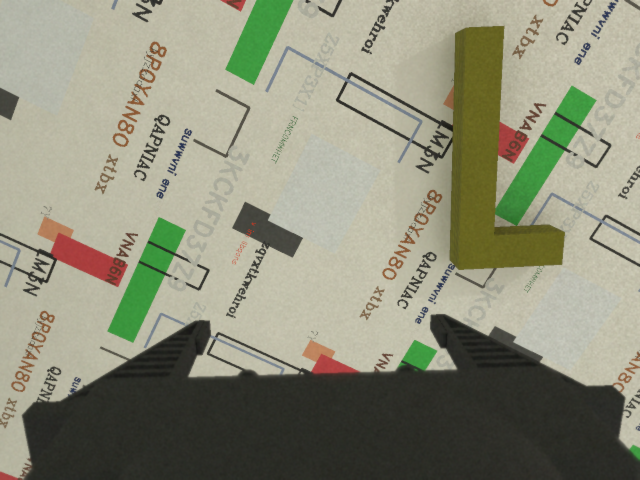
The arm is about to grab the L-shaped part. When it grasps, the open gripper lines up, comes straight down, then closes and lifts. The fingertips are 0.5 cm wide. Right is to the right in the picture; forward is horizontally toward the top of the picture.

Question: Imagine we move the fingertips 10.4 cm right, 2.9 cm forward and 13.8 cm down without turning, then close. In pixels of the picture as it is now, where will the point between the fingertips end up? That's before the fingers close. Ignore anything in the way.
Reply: (490, 178)

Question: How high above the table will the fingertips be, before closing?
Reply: 1.0 cm

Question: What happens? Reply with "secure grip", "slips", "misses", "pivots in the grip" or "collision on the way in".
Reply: secure grip
